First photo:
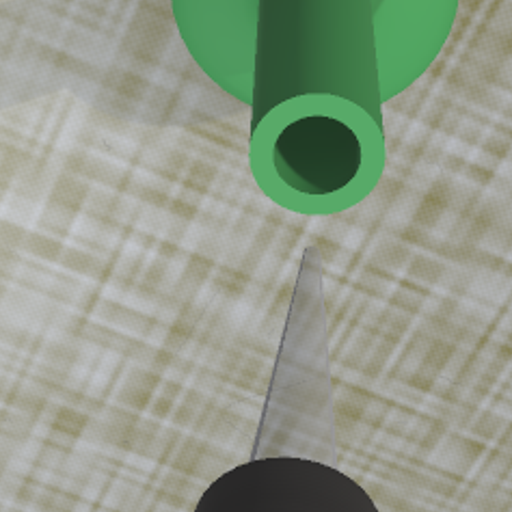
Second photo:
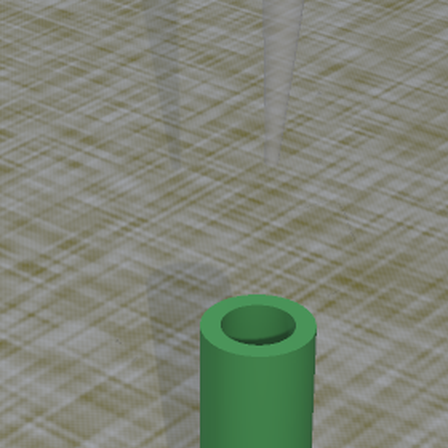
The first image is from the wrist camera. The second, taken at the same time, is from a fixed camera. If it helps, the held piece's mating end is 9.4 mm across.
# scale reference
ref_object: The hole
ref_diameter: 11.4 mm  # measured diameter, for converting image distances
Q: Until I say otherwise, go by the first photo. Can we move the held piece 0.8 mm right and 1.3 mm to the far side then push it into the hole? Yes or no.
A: No. Tilt the held piece's tail end 3° right and 2° to the far side, pivoting on its tip. Then make that move, and slide it straight in.
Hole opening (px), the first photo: (317, 155)
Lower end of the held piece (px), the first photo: (311, 253)
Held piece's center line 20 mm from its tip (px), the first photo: (303, 346)
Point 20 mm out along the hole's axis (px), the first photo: (318, 233)
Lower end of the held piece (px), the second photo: (271, 163)
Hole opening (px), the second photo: (258, 324)
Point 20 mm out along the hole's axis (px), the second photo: (260, 207)
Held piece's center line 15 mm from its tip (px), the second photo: (279, 63)
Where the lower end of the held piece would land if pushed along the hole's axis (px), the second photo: (267, 323)
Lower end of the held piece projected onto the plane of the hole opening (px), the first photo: (311, 146)
